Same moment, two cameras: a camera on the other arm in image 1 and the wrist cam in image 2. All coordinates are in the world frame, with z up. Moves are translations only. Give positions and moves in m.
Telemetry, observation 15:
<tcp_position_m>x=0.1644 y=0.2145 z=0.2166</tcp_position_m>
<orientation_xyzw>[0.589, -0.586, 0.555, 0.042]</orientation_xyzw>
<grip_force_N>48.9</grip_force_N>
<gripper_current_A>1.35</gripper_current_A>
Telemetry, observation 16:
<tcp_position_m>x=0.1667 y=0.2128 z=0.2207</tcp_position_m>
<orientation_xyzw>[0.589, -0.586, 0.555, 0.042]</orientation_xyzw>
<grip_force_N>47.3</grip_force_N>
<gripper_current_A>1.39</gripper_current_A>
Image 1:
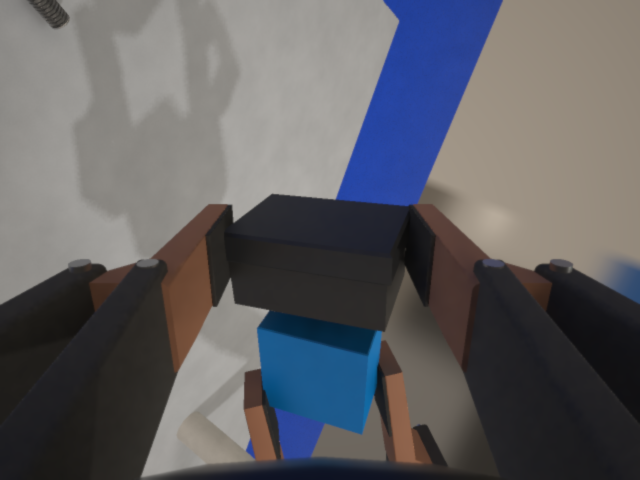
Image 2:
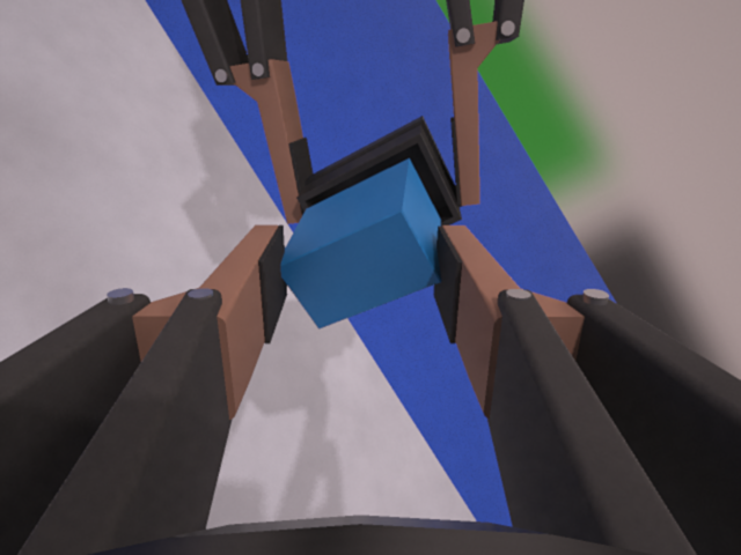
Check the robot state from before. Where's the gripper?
x=0.1667 y=0.2128 z=0.2207
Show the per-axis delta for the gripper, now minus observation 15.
x=0.0023 y=-0.0017 z=0.0041
